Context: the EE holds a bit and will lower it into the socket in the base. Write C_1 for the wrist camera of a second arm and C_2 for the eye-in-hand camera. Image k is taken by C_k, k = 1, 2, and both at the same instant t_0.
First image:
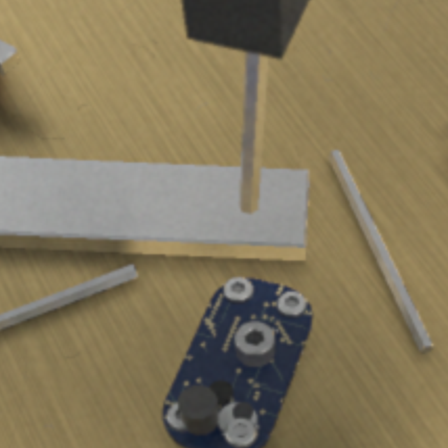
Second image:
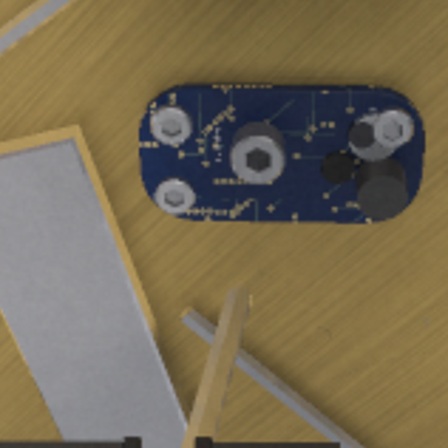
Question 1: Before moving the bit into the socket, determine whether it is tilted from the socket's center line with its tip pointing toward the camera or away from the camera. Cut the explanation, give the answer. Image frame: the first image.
Toward
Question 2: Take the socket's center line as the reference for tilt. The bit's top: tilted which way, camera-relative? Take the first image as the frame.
Away from the camera.
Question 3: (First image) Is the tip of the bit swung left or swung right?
It's swung left.
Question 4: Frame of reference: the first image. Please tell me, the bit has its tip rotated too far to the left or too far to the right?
Too far to the left.
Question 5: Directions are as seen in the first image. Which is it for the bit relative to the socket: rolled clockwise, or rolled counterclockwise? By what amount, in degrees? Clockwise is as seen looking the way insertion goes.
Can't tell exactly from this view: somewhere between 14.0° clockwise and 16.0° counterclockwise. A closer look or another angle would help.
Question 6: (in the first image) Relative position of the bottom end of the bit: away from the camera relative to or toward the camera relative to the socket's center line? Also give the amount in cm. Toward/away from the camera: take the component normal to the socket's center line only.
Away, 0.11 cm
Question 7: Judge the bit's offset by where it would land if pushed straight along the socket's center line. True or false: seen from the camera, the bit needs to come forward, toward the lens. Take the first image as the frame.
True
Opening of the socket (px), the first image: [254, 336]
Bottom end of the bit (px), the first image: [248, 208]
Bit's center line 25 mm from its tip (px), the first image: [255, 72]
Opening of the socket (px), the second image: [257, 161]
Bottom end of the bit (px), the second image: [240, 295]
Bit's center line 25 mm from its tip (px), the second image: [207, 411]
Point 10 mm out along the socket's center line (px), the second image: [255, 194]
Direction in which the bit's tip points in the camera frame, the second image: [0.14, -0.54, 0.83]
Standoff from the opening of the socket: 3.60 cm
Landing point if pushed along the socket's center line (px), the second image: [250, 161]
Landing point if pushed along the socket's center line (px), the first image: [256, 332]
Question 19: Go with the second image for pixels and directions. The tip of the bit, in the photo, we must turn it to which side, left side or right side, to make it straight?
left
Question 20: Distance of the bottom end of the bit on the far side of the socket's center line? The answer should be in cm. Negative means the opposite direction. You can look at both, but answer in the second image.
0.01
